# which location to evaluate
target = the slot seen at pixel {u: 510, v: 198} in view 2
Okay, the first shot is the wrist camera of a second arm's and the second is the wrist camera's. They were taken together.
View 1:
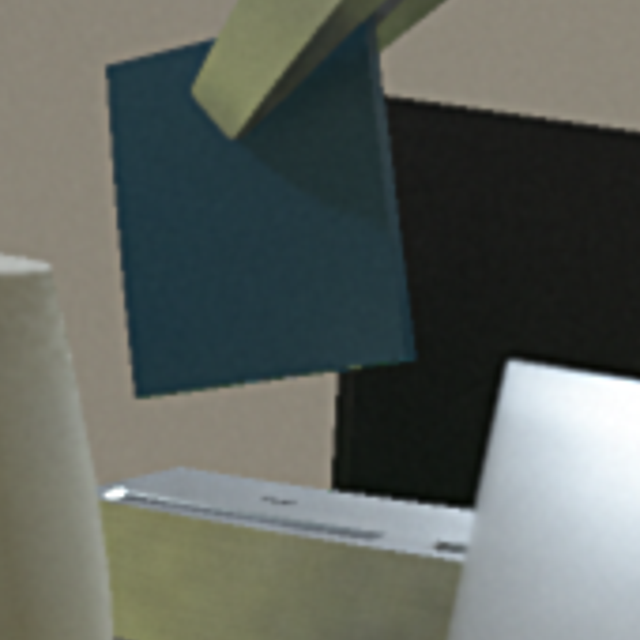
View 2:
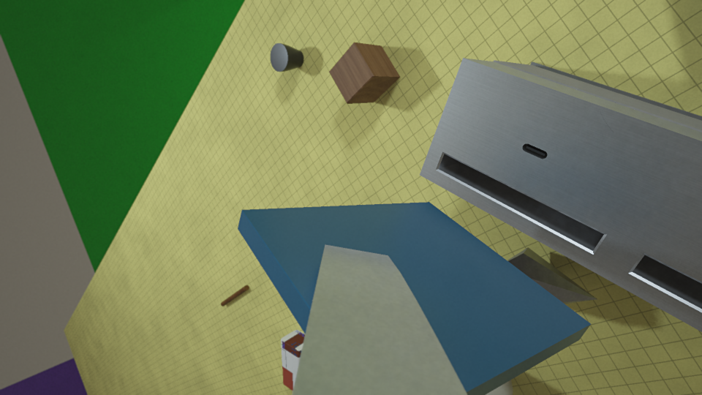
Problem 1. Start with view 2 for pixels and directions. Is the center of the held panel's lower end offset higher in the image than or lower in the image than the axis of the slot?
lower
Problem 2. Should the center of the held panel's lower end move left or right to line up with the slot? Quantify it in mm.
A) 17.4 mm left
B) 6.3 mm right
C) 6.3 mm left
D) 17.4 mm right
C
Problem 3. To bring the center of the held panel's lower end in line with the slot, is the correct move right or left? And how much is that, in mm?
left, 6.3 mm
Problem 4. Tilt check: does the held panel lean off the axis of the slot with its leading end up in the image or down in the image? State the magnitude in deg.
down, 9°
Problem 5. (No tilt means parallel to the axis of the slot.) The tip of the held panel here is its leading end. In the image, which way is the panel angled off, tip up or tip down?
Tip down
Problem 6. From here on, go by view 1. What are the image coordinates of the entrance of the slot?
(240,514)
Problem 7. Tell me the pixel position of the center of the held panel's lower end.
(270,380)
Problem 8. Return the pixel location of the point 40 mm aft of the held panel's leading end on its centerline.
(248,181)
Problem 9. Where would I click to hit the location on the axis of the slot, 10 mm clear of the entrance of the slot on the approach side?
(242,467)
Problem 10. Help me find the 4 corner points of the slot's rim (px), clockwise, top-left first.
(107,494), (124,490), (383,533), (370,539)
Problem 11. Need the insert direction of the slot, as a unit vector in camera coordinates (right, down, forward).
[-0.07, 1.00, -0.05]
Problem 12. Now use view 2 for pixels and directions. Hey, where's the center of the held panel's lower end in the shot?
(493,260)
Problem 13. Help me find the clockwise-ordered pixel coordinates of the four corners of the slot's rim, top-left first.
(443,154), (603,234), (592,251), (437,169)
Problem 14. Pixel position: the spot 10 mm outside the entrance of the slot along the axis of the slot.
(500,204)
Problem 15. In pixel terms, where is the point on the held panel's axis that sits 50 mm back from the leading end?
(371,286)
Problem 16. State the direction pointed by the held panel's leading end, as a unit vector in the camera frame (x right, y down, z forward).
[0.78, -0.02, 0.63]
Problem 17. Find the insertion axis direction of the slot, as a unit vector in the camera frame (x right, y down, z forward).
[0.65, -0.20, 0.73]
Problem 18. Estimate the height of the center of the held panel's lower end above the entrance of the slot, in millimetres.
30.1 mm
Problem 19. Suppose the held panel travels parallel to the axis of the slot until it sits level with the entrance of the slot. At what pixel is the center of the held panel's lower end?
(524,233)
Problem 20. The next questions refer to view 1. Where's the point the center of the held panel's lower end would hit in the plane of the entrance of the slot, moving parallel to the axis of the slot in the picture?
(262,529)
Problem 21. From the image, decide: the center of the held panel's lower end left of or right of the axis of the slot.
right
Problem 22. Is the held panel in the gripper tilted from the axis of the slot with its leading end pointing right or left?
right
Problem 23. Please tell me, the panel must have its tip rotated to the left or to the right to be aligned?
To the left.
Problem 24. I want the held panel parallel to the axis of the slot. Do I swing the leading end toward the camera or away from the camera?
away
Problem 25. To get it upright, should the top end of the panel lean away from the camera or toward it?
toward
